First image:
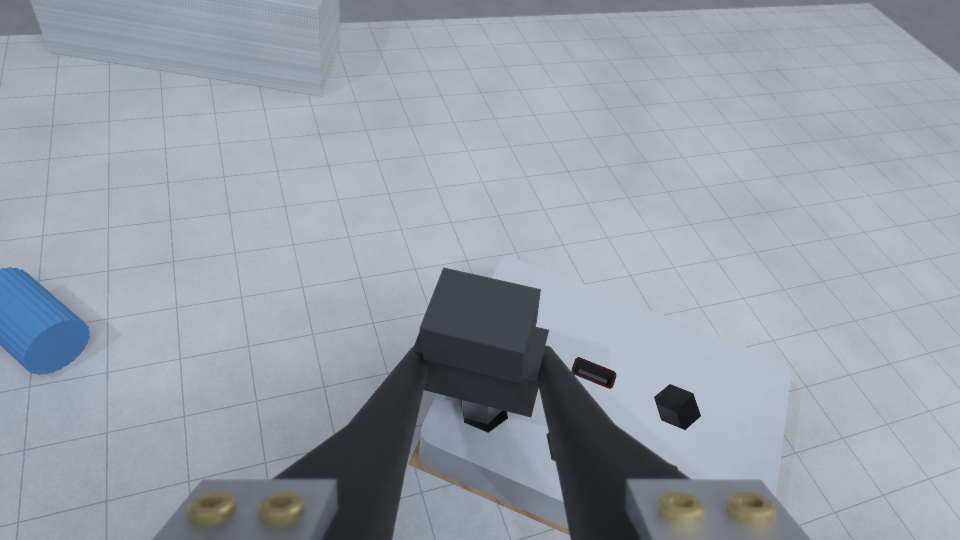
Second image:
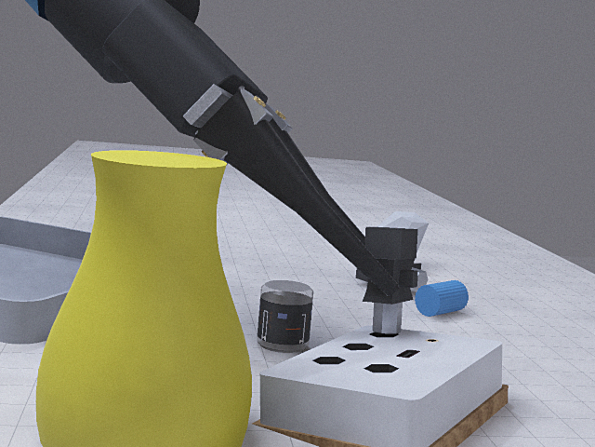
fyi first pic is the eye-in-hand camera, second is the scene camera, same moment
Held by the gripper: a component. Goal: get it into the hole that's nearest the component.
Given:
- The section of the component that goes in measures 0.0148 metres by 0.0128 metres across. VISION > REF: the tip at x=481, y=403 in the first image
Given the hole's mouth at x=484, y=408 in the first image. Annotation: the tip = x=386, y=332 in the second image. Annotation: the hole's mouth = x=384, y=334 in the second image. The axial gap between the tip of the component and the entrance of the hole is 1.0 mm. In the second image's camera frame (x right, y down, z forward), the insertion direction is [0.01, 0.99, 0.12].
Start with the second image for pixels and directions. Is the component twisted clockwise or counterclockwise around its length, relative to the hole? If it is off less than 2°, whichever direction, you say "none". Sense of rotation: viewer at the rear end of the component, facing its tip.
Counterclockwise
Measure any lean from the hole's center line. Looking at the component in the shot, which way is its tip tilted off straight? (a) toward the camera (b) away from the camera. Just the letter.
a
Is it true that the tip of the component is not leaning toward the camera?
No
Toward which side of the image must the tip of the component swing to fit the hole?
Right
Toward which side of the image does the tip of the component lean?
Left
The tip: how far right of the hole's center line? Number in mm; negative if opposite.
1.3
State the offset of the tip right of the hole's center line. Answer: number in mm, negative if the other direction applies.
1.3
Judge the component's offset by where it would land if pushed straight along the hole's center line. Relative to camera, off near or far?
Far
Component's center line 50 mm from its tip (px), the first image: x=481, y=314
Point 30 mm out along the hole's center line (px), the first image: x=496, y=365
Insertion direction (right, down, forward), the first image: [-0.11, 0.57, 0.82]
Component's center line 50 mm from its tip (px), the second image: x=391, y=233
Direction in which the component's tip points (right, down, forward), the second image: [-0.05, 1.00, 0.02]
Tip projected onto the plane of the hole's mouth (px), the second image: x=386, y=333
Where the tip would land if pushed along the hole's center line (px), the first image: x=481, y=404
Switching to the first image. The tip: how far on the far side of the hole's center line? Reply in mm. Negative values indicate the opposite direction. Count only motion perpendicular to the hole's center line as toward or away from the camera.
0.9
